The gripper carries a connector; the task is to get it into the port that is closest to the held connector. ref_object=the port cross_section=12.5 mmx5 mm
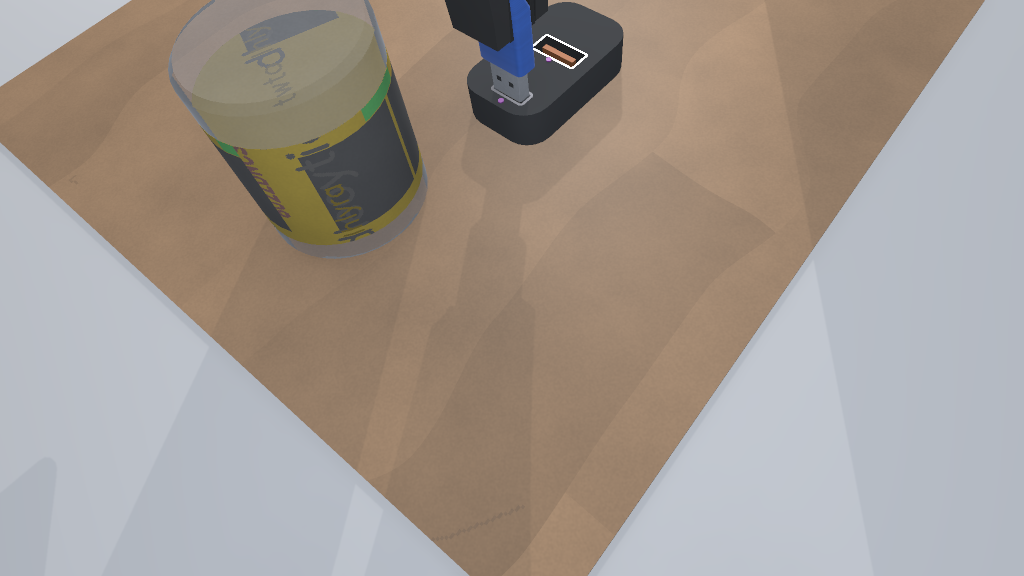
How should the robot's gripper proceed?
It's lined up and straight, so guide it straight in.

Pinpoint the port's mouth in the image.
[511, 91]

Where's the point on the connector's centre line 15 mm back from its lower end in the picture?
[506, 53]

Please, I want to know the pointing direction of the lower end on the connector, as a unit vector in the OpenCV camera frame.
[0.10, 0.50, 0.86]

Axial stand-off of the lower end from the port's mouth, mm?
0 mm

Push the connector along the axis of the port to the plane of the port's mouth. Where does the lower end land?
[511, 91]

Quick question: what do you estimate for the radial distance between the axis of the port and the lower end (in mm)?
0 mm
